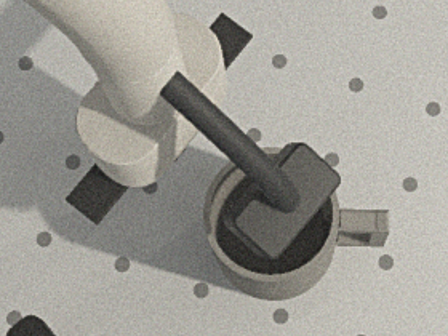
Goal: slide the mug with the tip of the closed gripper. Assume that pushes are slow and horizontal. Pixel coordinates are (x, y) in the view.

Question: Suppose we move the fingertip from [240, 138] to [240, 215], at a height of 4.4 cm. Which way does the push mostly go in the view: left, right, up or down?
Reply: down

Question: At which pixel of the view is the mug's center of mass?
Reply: [284, 229]

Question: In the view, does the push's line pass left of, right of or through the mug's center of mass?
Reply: Left of it

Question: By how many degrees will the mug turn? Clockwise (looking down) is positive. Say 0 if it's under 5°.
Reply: -39
